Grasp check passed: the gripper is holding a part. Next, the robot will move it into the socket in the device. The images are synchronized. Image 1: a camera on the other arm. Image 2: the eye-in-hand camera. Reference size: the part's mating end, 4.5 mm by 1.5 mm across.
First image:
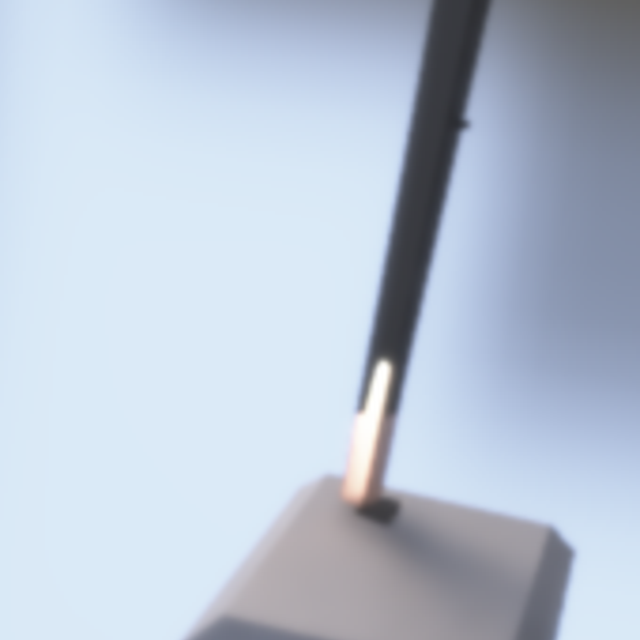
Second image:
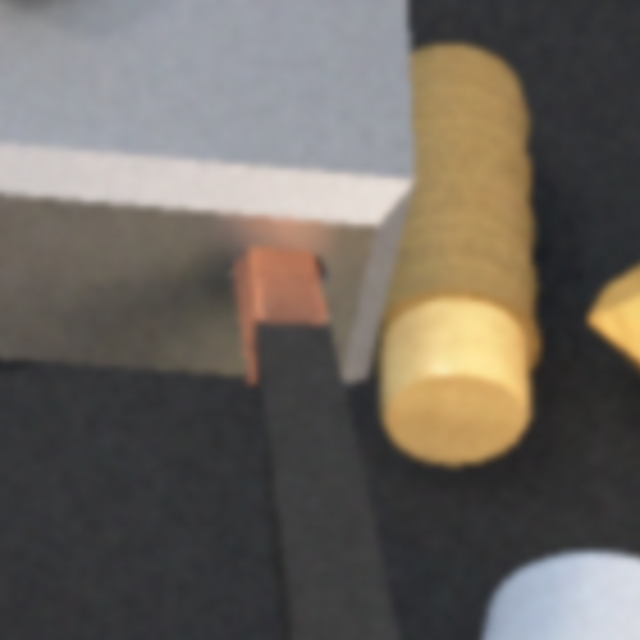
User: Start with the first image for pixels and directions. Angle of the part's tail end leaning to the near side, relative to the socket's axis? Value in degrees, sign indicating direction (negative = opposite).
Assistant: -7.0

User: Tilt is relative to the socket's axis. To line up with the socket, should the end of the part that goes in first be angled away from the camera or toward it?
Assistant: away

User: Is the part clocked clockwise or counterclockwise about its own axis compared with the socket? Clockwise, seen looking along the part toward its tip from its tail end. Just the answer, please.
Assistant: Clockwise

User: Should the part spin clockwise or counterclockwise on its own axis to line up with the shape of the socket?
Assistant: Counterclockwise

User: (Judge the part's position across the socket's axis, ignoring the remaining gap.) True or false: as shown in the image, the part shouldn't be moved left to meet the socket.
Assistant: True
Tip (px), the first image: (359, 498)
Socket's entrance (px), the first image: (378, 508)
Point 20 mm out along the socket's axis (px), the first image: (448, 153)
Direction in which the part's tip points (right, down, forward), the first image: [-0.20, 0.98, 0.07]
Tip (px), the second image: (277, 257)
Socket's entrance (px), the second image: (280, 266)
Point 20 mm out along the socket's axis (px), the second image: (280, 594)
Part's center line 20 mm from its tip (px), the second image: (331, 588)
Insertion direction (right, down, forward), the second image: [-0.07, -0.79, 0.61]
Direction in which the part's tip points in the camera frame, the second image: [-0.19, -0.79, 0.59]
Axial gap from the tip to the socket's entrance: 0 mm
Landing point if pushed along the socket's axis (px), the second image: (277, 251)
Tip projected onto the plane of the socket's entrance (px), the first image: (358, 505)

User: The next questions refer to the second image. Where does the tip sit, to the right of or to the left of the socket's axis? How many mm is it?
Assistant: 0 mm

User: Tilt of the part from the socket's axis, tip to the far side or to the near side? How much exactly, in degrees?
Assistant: Near side, 0.7°
